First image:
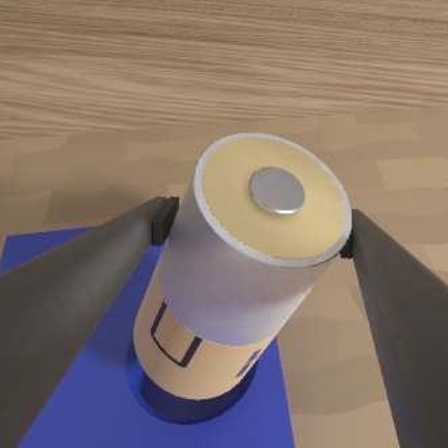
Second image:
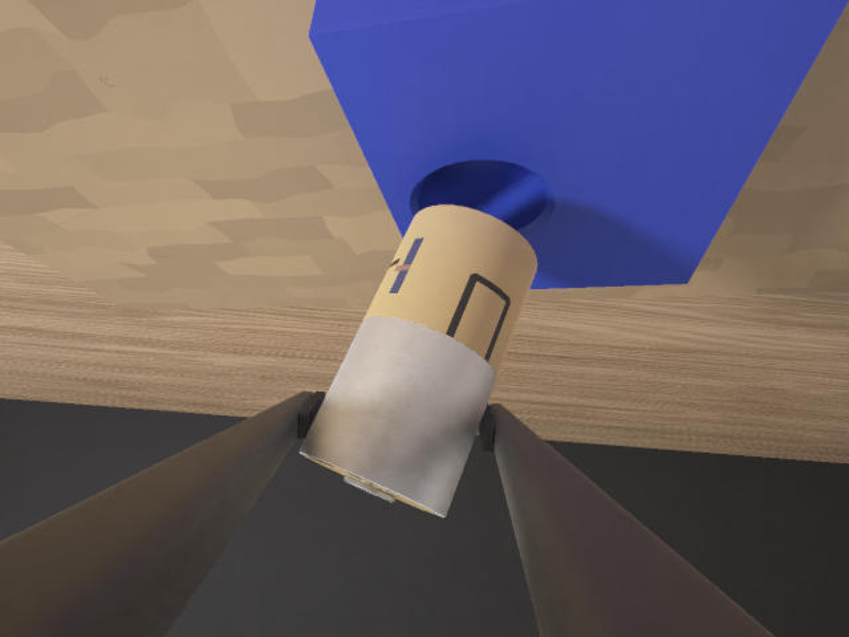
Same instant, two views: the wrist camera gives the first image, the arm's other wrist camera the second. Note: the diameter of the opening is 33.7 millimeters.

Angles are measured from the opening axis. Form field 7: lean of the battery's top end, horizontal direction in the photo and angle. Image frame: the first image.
Right, 18°
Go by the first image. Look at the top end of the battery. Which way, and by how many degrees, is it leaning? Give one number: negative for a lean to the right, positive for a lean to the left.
-18°
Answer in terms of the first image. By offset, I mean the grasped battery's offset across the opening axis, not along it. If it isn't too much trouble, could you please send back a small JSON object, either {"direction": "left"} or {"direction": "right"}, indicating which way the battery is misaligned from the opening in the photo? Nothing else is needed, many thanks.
{"direction": "right"}
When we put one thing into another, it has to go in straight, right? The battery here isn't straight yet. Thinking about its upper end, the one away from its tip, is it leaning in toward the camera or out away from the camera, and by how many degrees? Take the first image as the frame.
In toward the camera, 5 degrees.
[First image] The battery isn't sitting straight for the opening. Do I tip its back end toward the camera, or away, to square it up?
Away
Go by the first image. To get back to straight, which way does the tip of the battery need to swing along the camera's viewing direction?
Toward the camera
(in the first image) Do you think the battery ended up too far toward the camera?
Yes
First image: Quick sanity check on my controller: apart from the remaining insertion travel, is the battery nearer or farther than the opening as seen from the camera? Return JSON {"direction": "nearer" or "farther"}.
{"direction": "nearer"}
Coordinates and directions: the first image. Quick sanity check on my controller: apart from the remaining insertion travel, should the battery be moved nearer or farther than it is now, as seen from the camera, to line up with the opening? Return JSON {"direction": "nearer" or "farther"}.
{"direction": "farther"}
